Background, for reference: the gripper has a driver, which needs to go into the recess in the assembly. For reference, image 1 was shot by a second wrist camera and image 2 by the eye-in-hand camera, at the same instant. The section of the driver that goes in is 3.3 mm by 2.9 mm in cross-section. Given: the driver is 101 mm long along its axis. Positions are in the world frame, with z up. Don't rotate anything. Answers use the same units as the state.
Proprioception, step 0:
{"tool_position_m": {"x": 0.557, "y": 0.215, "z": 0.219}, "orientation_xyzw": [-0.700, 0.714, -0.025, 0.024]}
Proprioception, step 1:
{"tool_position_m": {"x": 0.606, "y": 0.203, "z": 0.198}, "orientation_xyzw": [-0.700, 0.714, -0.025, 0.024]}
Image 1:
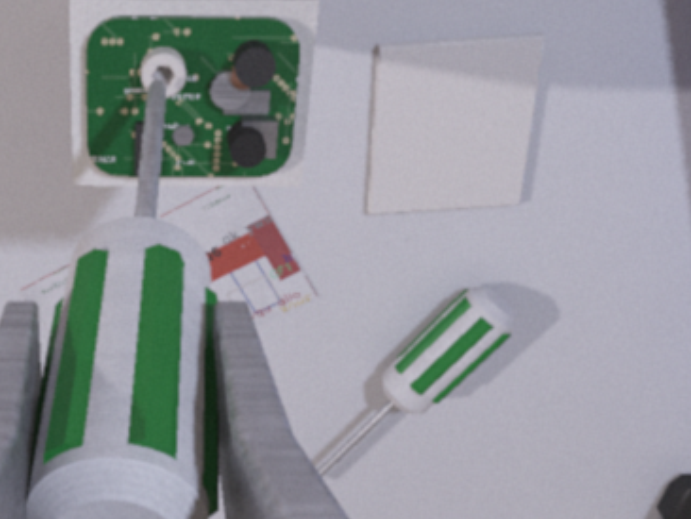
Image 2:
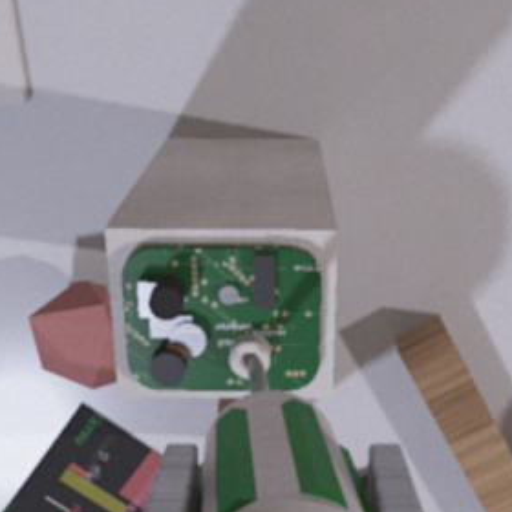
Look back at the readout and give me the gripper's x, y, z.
{"x": 0.606, "y": 0.203, "z": 0.198}
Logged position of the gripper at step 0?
{"x": 0.557, "y": 0.215, "z": 0.219}
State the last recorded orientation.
[-0.700, 0.714, -0.025, 0.024]
